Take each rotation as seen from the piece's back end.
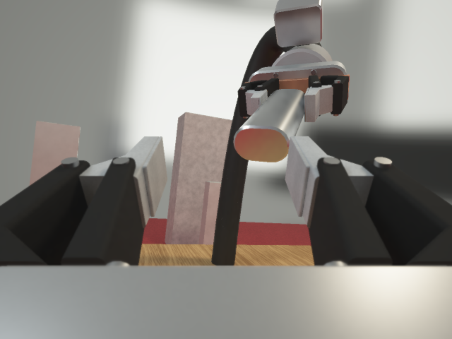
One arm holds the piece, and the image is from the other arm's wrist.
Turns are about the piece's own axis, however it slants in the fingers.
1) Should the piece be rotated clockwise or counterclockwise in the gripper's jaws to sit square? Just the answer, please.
Clockwise
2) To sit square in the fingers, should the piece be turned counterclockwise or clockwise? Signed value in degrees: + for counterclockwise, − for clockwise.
-3
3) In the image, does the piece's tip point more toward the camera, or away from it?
Toward
